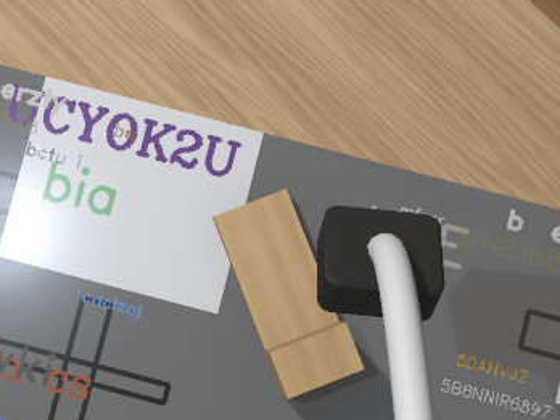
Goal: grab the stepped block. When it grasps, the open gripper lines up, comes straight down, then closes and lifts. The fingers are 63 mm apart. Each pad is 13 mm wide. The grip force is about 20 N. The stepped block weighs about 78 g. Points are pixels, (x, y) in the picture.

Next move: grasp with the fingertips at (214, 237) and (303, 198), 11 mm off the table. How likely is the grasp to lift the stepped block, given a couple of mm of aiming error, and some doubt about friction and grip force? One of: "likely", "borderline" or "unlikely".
likely
